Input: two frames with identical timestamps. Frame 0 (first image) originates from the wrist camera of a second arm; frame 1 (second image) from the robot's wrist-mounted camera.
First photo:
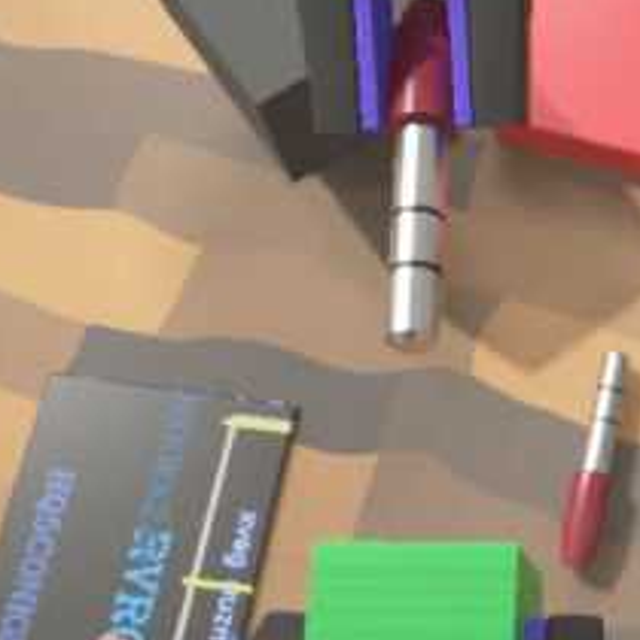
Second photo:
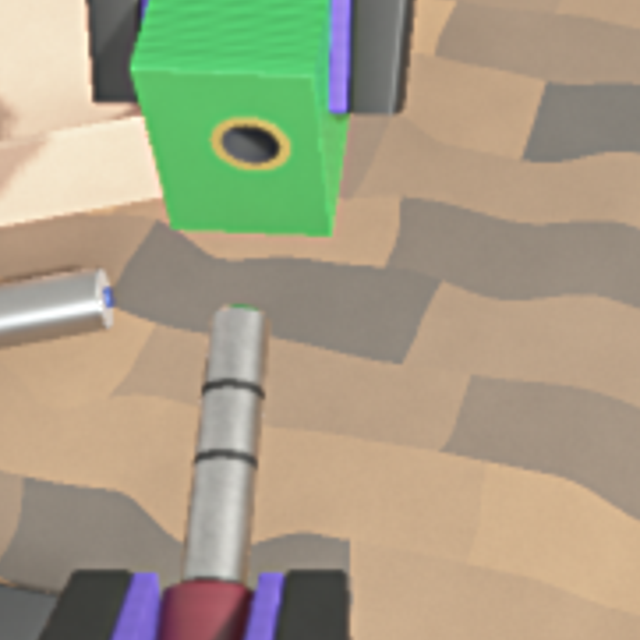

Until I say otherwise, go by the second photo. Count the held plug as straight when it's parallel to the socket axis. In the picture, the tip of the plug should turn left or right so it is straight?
right
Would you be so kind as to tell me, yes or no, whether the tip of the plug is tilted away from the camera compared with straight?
No
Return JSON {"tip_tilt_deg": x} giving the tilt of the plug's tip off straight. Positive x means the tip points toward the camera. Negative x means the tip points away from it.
{"tip_tilt_deg": 6}
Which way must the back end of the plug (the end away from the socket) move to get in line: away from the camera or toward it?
Toward it
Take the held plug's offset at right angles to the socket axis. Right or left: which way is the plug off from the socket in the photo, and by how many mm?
Right, 2.6 mm
